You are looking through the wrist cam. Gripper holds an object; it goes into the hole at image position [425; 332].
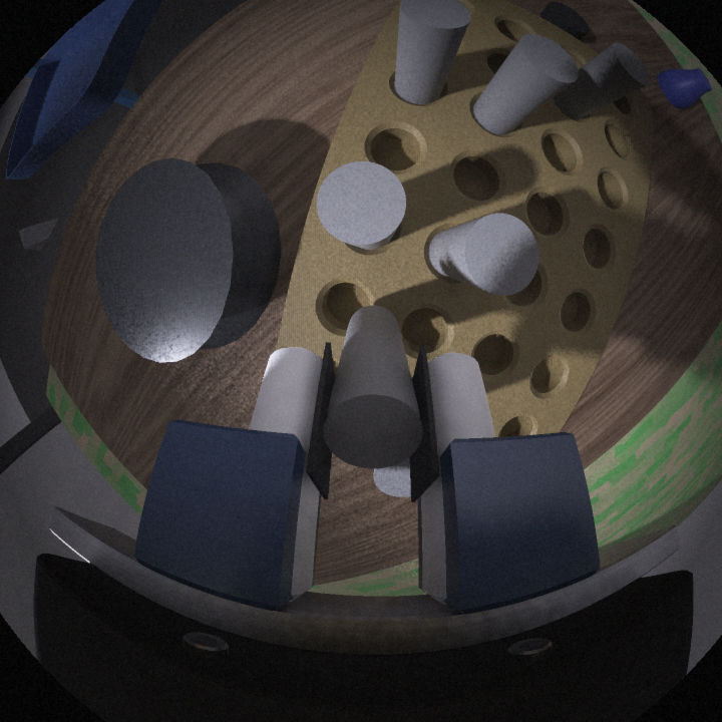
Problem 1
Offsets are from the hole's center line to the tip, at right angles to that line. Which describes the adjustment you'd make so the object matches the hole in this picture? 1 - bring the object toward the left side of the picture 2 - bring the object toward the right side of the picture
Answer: 2

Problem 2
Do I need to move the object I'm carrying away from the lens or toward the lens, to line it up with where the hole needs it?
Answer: I need to move it away from the lens.

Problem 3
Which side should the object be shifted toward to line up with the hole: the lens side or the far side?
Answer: the far side

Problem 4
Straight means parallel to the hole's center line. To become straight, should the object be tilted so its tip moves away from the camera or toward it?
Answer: It should be tilted so its tip moves away from the camera.

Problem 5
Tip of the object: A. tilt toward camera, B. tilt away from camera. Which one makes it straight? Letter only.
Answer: B
